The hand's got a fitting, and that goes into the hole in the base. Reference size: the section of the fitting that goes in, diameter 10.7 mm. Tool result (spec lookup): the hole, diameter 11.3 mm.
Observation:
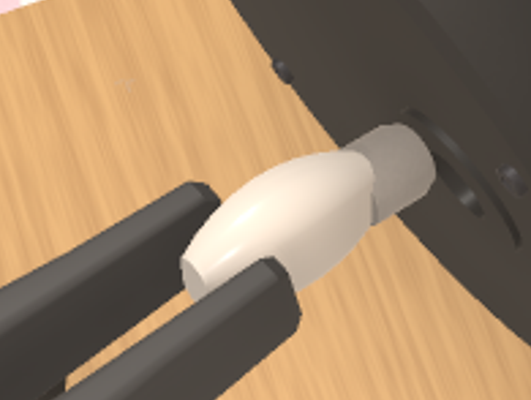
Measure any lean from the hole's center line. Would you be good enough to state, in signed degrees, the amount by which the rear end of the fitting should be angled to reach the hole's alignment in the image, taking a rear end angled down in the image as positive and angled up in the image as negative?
+6°

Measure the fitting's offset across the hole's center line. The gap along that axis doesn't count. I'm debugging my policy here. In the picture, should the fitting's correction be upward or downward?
Downward

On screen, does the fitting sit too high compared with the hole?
Yes

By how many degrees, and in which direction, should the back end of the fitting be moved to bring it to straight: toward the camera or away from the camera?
13°, away from the camera

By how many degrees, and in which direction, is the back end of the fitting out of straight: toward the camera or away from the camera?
13°, toward the camera
